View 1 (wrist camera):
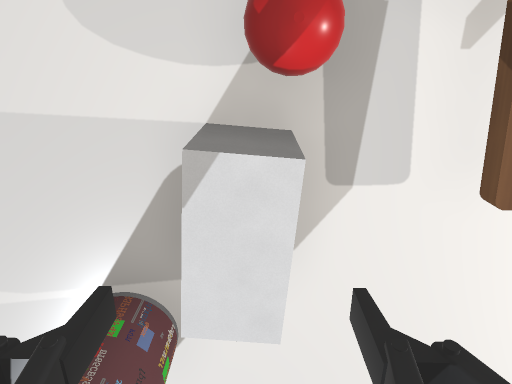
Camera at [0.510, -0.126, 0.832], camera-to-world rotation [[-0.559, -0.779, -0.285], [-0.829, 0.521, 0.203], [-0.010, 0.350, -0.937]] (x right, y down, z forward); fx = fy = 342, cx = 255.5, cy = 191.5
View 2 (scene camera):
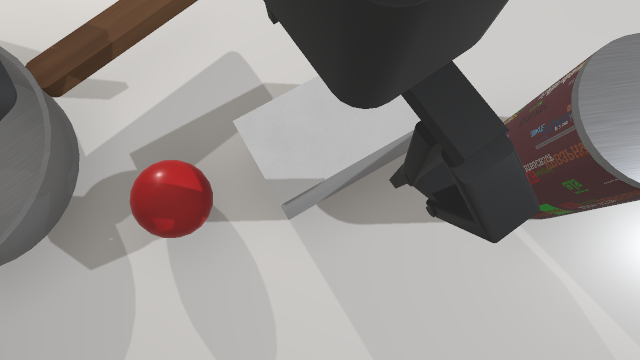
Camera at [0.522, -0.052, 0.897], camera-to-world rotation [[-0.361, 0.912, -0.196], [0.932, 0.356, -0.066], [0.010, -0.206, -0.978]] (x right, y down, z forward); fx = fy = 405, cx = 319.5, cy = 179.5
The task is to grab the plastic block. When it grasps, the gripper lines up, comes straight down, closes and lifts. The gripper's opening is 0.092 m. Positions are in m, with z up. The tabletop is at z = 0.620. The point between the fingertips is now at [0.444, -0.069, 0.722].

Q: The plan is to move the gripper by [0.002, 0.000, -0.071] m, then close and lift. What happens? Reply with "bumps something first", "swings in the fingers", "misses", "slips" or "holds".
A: holds
